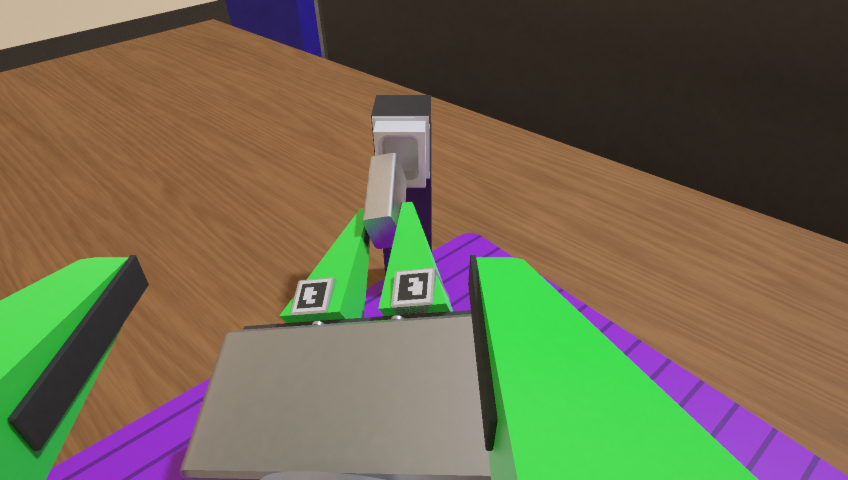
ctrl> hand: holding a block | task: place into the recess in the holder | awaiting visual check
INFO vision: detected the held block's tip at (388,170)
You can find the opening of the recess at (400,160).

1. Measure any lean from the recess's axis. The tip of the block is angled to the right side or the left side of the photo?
It is angled to the left side.
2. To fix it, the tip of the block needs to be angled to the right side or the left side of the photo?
It needs to be angled to the right side.
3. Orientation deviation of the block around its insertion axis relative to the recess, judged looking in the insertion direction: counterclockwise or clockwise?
counterclockwise
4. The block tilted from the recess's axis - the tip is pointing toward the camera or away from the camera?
Toward
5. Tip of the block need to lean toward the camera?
No
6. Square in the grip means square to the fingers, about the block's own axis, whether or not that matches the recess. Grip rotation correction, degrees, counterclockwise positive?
+3°
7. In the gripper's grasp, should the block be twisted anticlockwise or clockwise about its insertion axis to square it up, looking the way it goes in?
Anticlockwise
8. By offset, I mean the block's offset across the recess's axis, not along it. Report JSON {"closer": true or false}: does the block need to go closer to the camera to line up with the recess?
{"closer": true}
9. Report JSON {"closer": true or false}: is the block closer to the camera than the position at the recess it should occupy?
{"closer": false}
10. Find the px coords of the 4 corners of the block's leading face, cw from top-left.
(369,156), (396,152), (407,183), (381,187)
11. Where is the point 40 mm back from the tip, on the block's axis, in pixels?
(383,227)
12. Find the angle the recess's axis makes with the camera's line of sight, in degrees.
31°
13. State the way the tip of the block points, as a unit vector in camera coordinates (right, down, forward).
[0.01, -0.77, 0.64]
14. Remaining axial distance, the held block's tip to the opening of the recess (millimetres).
4.3 mm
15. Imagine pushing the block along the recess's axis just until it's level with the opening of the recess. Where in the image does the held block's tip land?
(389,166)
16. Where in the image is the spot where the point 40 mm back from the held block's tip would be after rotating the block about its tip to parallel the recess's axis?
(381,215)
